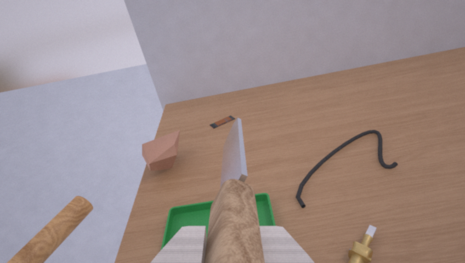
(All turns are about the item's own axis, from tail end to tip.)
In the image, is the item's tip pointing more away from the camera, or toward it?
Away
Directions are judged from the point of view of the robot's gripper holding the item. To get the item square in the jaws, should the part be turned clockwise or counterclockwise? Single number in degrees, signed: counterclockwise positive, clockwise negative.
+25.0
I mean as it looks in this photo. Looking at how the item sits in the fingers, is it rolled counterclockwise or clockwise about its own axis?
Clockwise
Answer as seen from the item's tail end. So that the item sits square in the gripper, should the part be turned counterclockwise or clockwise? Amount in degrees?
Counterclockwise, 25.0°
